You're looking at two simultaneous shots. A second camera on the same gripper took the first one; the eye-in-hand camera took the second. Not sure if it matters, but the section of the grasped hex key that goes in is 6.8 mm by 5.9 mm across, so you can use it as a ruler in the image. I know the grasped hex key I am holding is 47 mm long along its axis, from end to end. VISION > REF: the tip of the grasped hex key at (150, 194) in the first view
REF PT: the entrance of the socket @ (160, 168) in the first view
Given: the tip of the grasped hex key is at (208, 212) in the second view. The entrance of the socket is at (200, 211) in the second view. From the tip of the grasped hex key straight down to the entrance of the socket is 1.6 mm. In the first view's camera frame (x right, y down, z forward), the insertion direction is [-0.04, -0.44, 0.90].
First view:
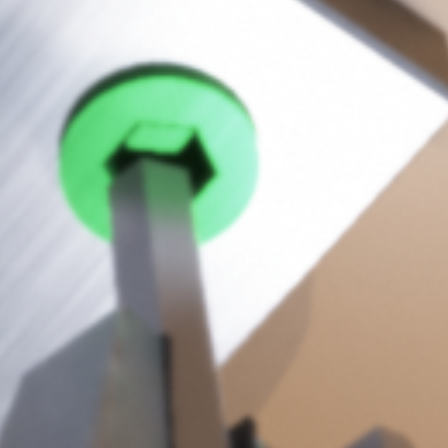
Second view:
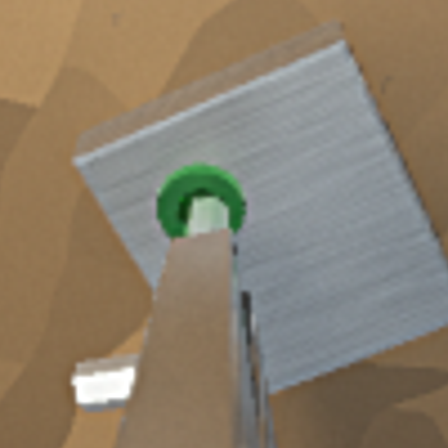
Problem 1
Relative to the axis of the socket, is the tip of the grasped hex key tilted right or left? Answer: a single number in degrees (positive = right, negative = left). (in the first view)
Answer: -2
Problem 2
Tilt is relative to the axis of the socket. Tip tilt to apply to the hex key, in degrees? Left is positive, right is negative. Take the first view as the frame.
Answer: -2°
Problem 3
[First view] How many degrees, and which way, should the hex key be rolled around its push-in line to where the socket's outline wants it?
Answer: 13° counterclockwise.
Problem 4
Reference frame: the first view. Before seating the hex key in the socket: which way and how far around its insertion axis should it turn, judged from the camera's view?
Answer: counterclockwise 13°
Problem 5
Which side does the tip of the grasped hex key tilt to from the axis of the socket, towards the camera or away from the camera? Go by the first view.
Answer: Towards
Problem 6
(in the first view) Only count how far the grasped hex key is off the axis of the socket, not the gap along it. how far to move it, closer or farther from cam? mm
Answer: closer, 1.1 mm
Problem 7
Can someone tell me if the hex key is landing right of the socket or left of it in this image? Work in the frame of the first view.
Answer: It's landing left of it.
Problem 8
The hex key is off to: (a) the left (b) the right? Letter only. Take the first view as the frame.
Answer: a
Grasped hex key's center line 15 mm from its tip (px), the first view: (164, 319)
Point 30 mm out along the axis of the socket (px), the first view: (176, 424)
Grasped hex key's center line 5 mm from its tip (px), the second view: (206, 227)
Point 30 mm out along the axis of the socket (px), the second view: (195, 317)
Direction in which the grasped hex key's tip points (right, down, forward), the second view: [0.03, -0.35, 0.94]
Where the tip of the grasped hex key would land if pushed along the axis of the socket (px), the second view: (208, 207)
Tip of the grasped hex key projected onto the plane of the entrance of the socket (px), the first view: (149, 182)
